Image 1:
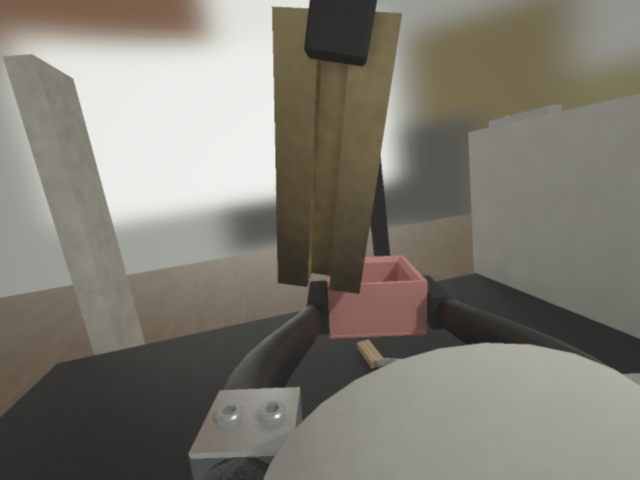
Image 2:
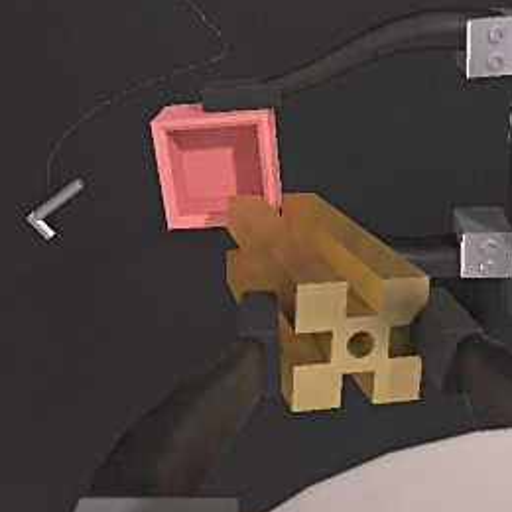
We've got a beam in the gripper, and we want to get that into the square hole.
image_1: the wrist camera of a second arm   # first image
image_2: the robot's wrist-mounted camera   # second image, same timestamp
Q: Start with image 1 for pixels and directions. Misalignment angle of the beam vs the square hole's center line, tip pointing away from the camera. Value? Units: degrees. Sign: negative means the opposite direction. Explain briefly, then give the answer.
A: If it were straight, the beam would be seen about 73° from end-on
It's seen about 54° from end-on
Its tail end leans 73 - 54 = 19° towards the camera, so its tip points away from the camera
So: 19

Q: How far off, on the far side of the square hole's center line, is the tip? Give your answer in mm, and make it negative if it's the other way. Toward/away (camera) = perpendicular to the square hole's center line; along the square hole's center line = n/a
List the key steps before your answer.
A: Image 1: tip at (323, 264), square hole at (370, 268)
Image 2: tip at (269, 236), square hole at (215, 173)
Let g be the gap along the axis, d the offset away from image 1's camera, and s the offset to the right in image 1
s ≈ -19.9 mm
In image 1 it looks 1.8 mm out along the axis: 0.95 g + 0.31 d + 0.02 s = 1.8
In image 2 it looks 26.2 mm across the axis (right is positive): -0.89 d - 0.46 s = 26.2
Solving: g = 8.6 mm, d = -19.2 mm
So: -19.2

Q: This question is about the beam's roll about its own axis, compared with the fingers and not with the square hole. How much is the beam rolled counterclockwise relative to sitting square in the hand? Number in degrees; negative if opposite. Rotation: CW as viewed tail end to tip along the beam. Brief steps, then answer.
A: Across its tip, its midline runs from (286, 260) to (360, 269)
Square in the fingers, that would run from (286, 260) to (360, 268)
So it's rolled about 2° clockwise
So: -2

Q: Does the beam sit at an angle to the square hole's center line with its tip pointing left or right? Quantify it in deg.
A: Left, 7°

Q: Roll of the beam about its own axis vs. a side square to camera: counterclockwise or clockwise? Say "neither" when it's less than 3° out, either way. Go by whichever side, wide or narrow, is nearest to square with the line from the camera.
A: Clockwise

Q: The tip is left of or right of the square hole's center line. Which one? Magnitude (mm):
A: Left, 19.9 mm

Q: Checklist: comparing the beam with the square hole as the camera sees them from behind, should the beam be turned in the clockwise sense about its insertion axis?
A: No

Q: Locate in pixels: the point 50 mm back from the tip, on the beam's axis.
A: (332, 138)

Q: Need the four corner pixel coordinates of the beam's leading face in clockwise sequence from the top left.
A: (294, 240), (362, 248), (359, 294), (277, 283)

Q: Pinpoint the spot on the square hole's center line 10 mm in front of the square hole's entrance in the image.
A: (369, 247)

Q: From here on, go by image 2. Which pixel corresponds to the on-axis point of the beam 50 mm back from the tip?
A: (314, 290)

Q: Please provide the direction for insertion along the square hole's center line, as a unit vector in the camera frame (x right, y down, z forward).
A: [0.13, -0.39, 0.91]

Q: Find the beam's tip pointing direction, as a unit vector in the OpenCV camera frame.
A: [-0.19, -0.26, 0.95]

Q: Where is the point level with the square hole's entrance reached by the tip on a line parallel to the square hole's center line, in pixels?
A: (271, 226)

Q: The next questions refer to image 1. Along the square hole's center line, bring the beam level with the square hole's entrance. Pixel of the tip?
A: (324, 284)
